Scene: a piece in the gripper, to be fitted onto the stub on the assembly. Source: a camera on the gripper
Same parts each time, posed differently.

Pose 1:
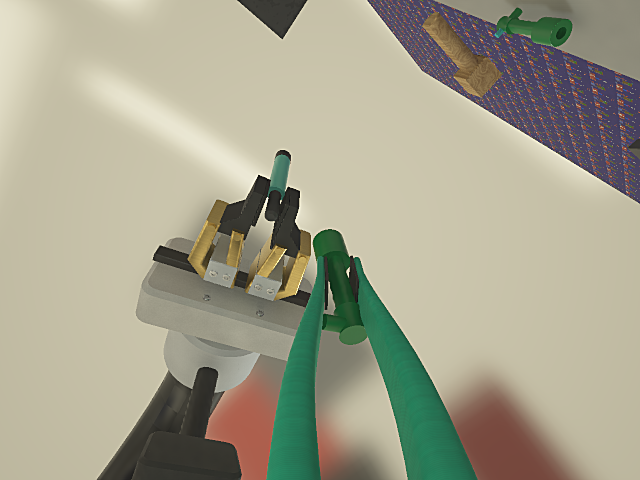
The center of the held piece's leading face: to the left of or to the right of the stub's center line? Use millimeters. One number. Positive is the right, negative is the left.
32.0
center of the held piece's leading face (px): (327, 241)
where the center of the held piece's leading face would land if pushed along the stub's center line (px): (327, 238)
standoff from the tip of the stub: 2.6 mm

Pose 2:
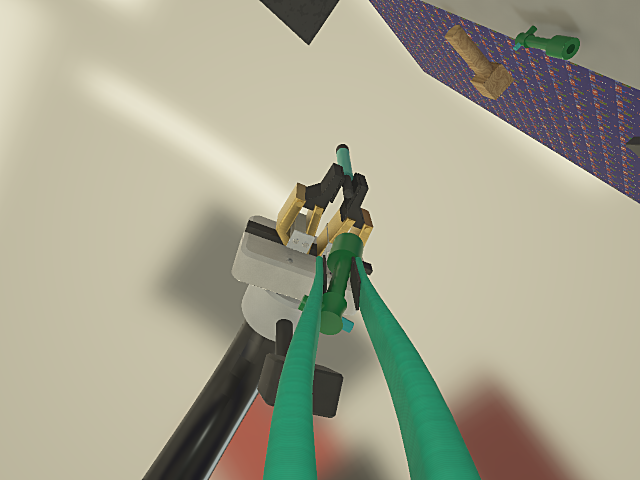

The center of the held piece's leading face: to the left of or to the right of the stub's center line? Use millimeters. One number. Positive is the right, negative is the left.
-3.7
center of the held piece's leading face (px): (348, 245)
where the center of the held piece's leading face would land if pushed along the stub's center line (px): (342, 194)
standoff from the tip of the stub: 57.9 mm

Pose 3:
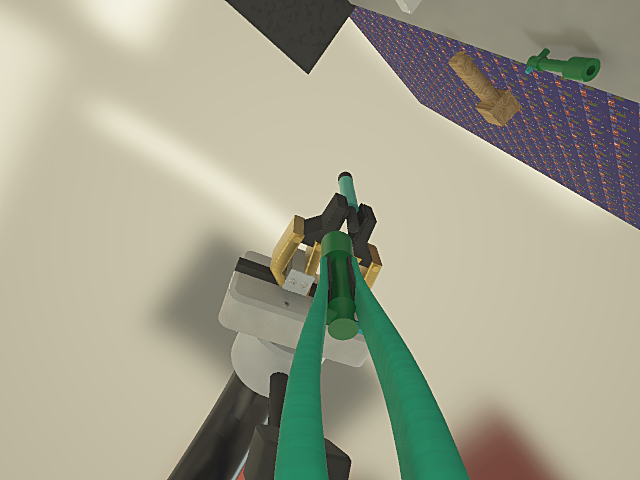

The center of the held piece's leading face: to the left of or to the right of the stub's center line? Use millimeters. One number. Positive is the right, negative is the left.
-10.7
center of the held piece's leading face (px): (336, 243)
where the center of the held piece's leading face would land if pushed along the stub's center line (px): (335, 228)
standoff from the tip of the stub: 16.6 mm
